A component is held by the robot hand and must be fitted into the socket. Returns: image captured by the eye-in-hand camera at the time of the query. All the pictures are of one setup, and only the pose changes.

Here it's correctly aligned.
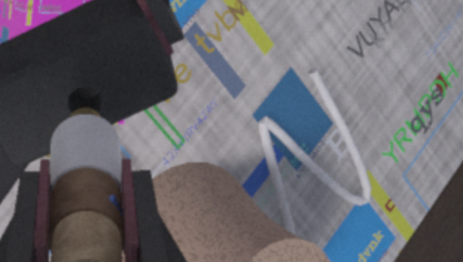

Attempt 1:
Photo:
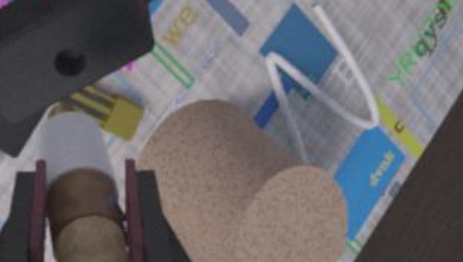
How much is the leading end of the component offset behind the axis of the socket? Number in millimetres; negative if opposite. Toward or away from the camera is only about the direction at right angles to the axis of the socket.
-1.2

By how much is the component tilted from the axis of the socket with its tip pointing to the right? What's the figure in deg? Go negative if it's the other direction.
-7

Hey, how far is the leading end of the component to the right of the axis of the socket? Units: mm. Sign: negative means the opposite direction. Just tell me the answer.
-1.0
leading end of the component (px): x=64, y=116
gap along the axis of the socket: 22.7 mm

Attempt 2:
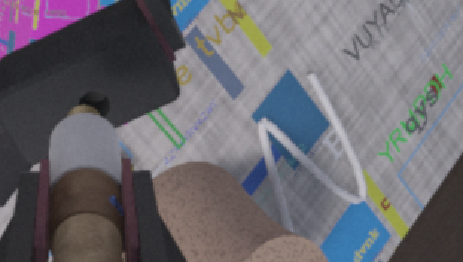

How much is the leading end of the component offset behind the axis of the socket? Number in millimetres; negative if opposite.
-8.0

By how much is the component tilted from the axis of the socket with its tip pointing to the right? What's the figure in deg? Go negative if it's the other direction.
-1

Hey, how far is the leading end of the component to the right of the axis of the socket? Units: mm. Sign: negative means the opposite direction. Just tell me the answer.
-2.2
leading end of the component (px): x=83, y=119
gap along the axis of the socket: 19.9 mm

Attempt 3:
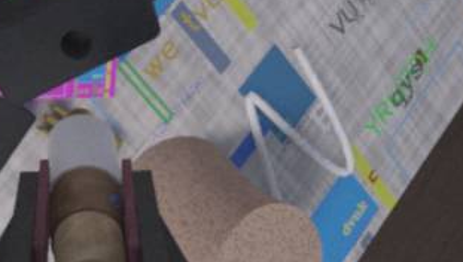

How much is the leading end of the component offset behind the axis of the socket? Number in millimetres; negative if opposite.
+4.4

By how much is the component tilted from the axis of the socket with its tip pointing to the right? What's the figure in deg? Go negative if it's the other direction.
-1

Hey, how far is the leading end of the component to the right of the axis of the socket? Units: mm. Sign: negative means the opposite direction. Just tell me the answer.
+0.2
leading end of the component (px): x=79, y=122
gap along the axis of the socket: 25.7 mm

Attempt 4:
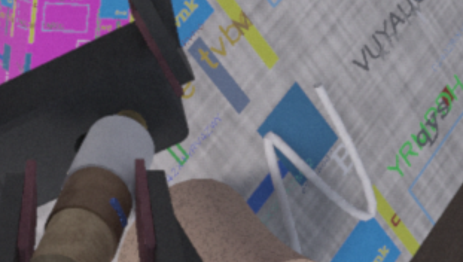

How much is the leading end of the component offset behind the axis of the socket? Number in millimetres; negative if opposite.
-5.0

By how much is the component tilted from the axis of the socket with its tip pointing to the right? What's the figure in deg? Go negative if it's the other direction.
+15

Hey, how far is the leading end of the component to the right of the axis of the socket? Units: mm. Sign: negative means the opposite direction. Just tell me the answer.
+7.4
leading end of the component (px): x=130, y=124
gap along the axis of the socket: 1.0 mm
